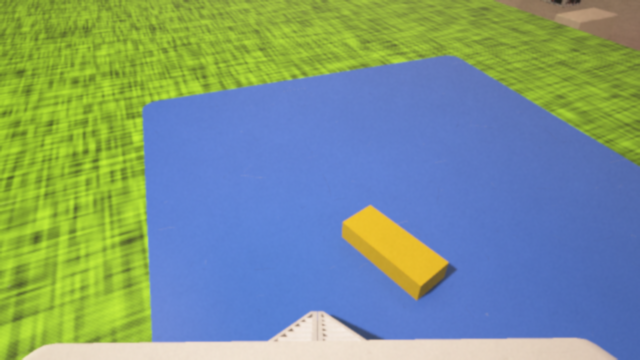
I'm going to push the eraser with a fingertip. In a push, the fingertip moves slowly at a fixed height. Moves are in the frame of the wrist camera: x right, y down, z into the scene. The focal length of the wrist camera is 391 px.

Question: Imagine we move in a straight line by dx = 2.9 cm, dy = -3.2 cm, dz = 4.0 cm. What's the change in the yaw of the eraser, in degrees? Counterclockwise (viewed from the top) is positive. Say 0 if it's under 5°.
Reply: -25

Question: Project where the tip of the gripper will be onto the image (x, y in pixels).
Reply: (373, 228)

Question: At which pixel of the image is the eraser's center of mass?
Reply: (391, 248)
